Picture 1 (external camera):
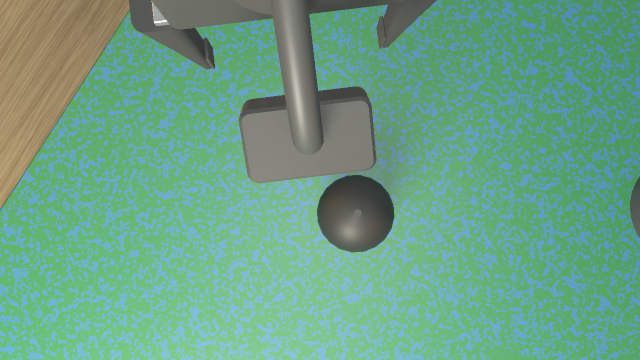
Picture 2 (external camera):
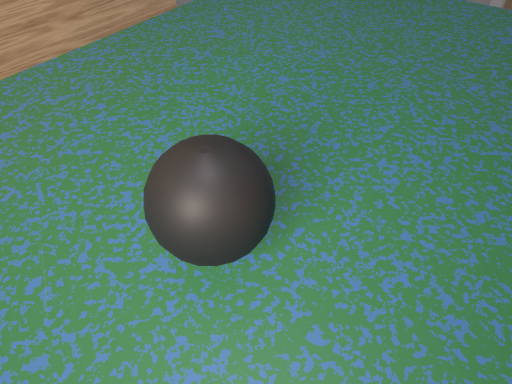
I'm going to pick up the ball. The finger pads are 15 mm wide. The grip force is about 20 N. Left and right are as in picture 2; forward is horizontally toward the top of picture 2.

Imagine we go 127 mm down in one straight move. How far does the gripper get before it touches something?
About 118 mm
